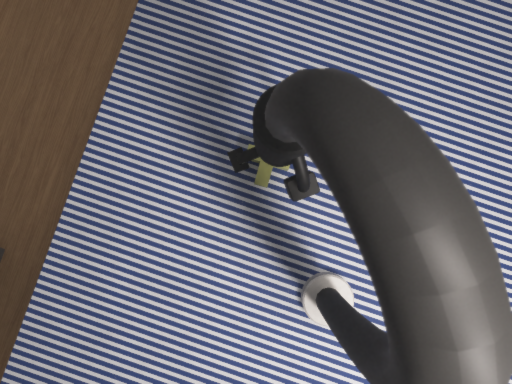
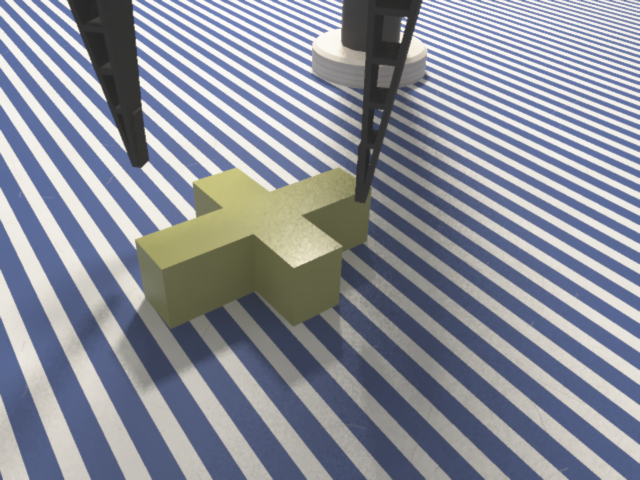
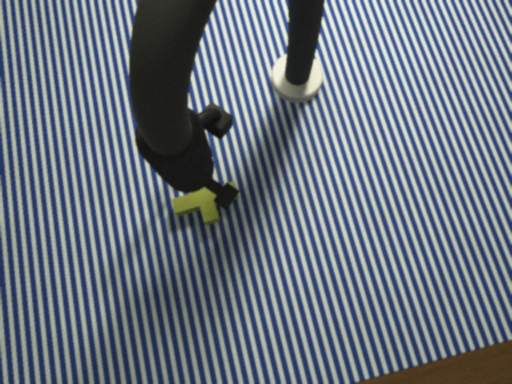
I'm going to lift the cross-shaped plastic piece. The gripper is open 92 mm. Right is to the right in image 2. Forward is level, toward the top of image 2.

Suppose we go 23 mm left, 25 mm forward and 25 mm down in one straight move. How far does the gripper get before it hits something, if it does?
About 21 mm
